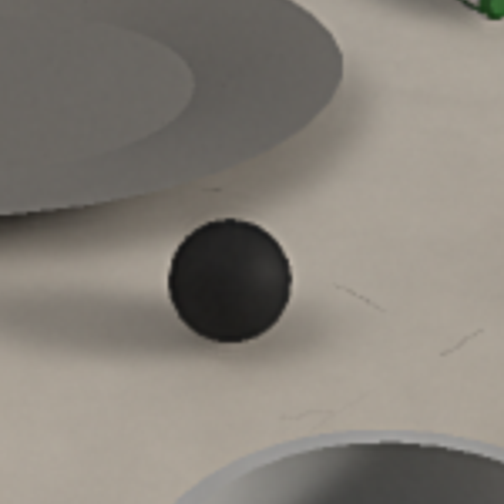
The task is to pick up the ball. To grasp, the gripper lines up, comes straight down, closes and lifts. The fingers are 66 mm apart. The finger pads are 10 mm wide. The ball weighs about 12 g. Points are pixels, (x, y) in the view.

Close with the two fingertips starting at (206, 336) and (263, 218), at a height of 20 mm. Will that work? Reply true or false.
true
